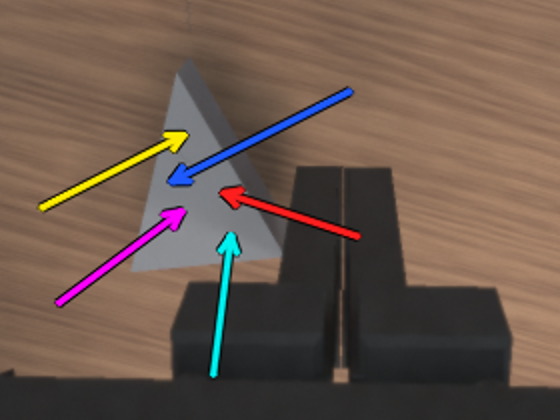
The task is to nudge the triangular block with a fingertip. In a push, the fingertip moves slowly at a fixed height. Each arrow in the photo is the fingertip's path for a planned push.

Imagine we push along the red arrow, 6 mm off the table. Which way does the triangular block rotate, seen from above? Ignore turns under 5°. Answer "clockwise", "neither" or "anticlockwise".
clockwise
